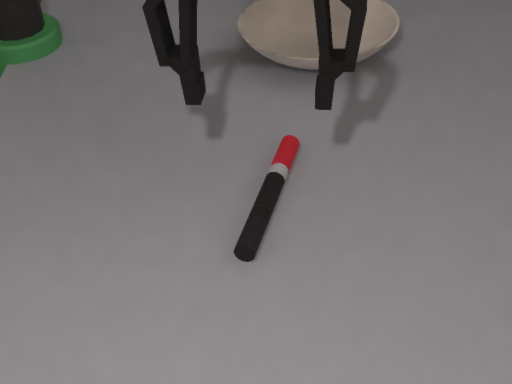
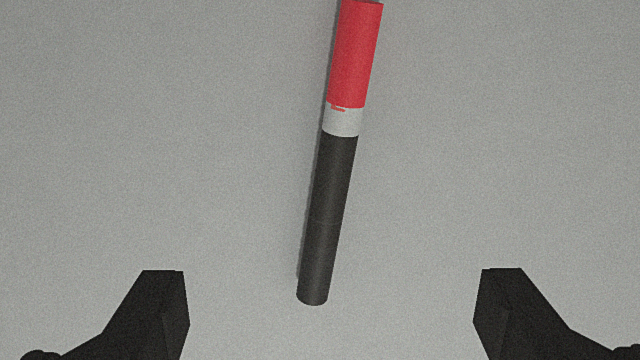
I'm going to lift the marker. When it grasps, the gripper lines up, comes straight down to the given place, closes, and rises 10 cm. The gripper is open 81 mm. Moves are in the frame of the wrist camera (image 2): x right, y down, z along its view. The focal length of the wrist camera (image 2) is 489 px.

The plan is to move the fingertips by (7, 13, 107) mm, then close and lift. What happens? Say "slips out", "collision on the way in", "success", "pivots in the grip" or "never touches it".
success

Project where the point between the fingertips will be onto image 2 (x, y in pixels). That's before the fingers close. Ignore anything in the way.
(340, 271)

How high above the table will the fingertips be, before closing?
4 mm

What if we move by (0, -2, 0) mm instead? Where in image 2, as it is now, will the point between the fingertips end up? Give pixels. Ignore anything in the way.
(332, 289)

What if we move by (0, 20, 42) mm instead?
(329, 323)

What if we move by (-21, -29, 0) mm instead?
(256, 191)
